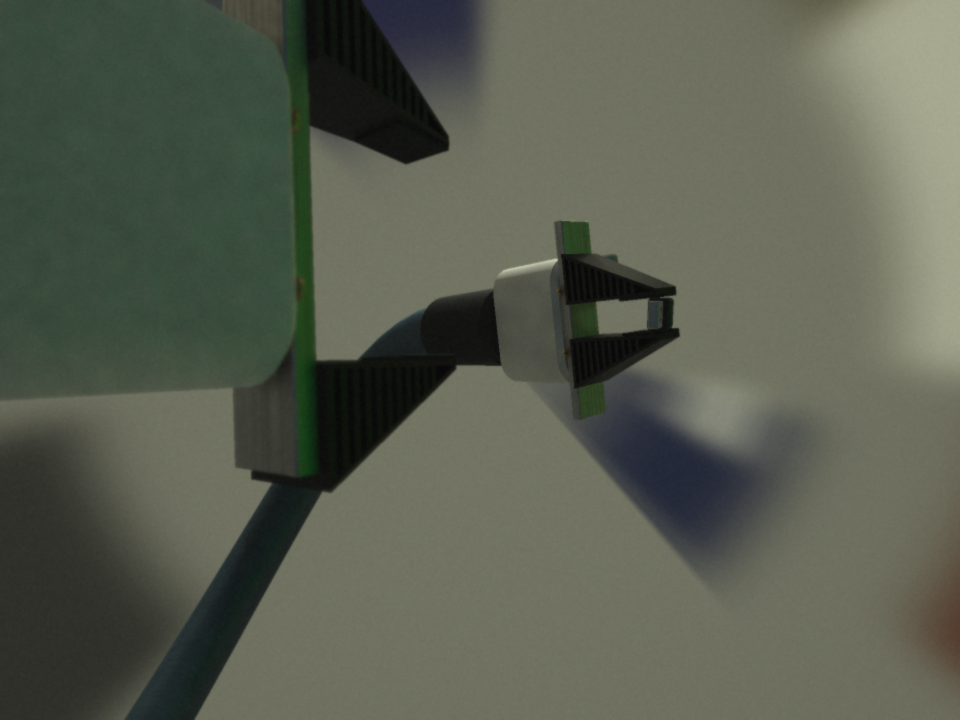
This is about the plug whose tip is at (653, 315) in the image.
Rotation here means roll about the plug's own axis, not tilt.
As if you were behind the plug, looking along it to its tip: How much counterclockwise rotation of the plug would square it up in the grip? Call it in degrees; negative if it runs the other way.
-7
